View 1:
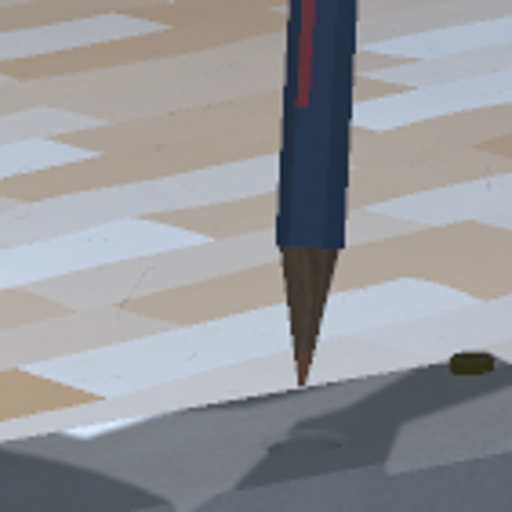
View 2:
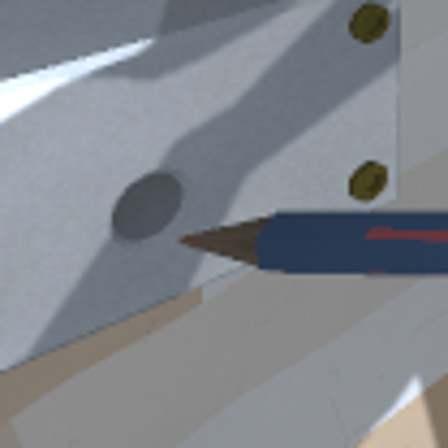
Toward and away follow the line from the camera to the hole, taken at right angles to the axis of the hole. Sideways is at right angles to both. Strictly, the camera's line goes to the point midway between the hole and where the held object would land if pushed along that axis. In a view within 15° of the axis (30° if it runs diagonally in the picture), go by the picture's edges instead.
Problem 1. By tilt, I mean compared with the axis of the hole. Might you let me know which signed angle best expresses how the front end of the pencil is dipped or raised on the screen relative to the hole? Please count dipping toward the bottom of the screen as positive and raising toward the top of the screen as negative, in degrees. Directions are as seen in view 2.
+17°

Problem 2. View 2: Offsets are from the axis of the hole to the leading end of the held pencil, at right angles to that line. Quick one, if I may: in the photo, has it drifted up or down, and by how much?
Down, 1.4 mm

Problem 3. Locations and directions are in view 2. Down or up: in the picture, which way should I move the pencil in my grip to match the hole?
up

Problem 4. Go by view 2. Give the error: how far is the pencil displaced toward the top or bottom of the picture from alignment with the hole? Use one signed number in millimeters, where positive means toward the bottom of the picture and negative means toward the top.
+1.4 mm
